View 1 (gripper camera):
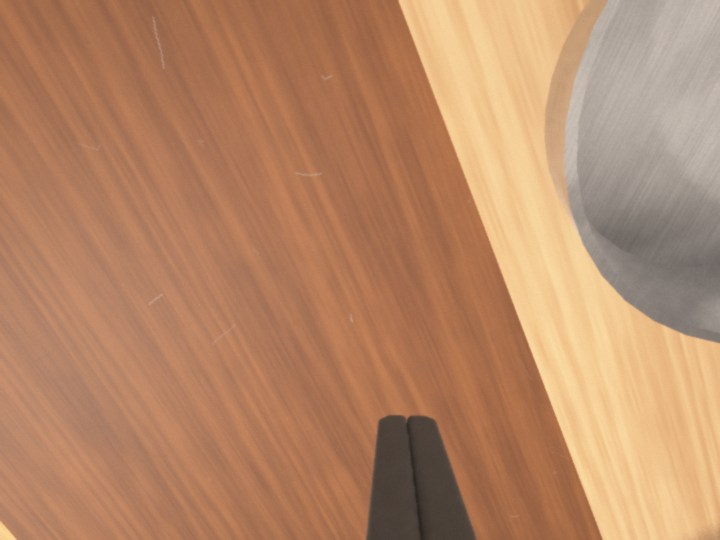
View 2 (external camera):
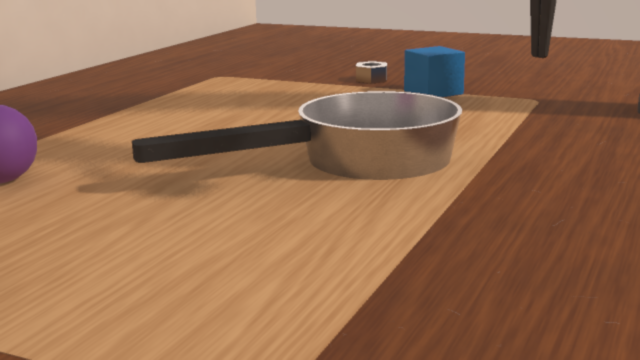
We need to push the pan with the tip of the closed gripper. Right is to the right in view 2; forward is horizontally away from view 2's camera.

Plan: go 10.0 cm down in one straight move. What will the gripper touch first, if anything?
The table
